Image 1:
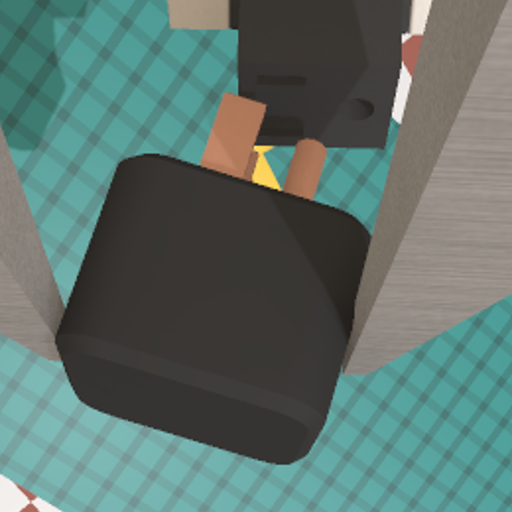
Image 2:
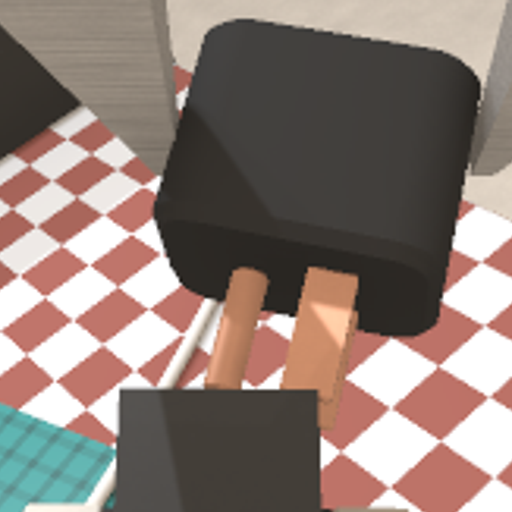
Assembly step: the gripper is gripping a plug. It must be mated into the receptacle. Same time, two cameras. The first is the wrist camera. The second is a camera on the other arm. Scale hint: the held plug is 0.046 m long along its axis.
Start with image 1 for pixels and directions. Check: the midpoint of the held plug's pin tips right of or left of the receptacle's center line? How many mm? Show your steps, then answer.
Tip at (275, 134), receptacle at (315, 108)
Gap along the axis ≈ 2.1 mm
Pushed straight in, it lands at (276, 122)
Its miss has a component of 39.3 px left
Scale that way ≈ 6.71 px/mm
Offset = 39.3 / 6.71 = 5.9 mm
=> 5.9 mm left
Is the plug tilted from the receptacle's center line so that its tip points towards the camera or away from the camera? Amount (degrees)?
1° away
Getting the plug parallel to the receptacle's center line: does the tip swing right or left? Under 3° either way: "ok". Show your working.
Tip at (275, 134)
30 mm back along its center line: (218, 313)
If it were straight, that would be at (267, 321)
The difference has a component of 49.6 px left
At about 6.97 px/mm, that's 49.6 / 6.97 = 7.1 mm
Its tail end leans asin(7.1 / 30) = 14° that way, so its tip points right
=> Left
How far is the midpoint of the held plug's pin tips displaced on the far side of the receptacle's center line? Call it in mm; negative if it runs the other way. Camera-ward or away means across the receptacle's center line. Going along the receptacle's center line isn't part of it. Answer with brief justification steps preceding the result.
Image 1: tip at (275, 134), receptacle at (315, 108)
Image 2: tip at (266, 403), receptacle at (218, 411)
Let g be the gap along the axis, d the offset away from image 1's camera, and s the offset to the right in image 1
s ≈ -5.9 mm
In image 1 it looks 3.7 mm out along the axis: 0.83 g + 0.56 d + 0.01 s = 3.7
In image 2 it looks 1.1 mm out along the axis: 0.97 g - 0.26 d = 1.1
Solving: g = 2.1 mm, d = 3.6 mm
=> 3.6
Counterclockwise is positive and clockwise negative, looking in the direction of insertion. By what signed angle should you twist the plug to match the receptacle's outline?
+6°
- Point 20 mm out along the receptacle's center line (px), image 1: (311, 233)
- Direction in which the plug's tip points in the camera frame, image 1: [0.28, -0.93, 0.23]
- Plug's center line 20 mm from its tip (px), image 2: (302, 256)
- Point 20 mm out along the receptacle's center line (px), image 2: (220, 256)
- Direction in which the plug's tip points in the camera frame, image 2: [-0.25, 0.88, -0.40]
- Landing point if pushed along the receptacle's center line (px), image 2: (266, 420)
